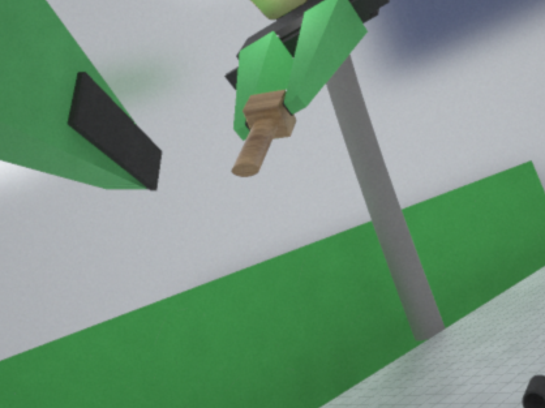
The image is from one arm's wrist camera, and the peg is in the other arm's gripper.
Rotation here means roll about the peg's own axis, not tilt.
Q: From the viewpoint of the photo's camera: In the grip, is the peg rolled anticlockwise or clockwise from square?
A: Clockwise
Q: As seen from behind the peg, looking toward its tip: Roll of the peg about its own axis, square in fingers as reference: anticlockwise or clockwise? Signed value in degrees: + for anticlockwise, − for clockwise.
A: +17.6
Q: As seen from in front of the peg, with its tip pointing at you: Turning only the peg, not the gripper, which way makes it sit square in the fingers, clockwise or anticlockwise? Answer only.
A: Anticlockwise
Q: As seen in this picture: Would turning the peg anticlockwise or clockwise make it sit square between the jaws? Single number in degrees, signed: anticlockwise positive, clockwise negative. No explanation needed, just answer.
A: +17.6
